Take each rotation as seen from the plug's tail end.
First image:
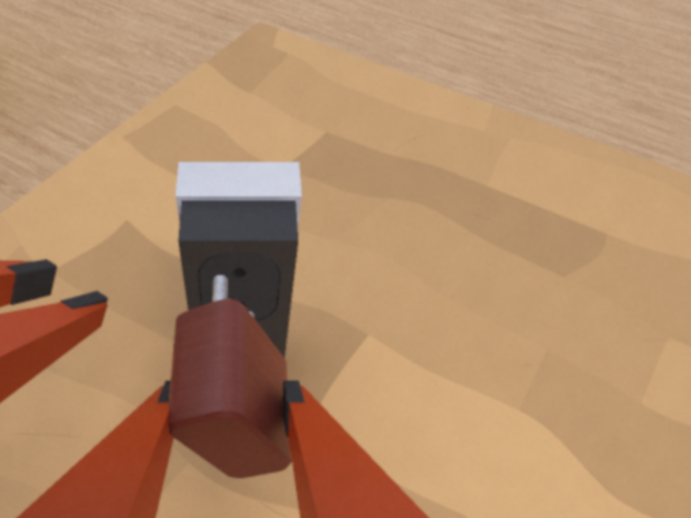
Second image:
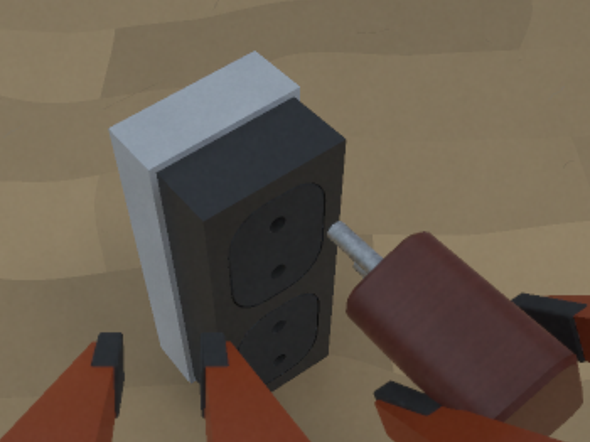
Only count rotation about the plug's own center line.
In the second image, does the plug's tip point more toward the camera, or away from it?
away
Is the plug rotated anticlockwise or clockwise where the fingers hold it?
anticlockwise
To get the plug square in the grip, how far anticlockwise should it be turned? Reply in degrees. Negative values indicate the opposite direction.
-27
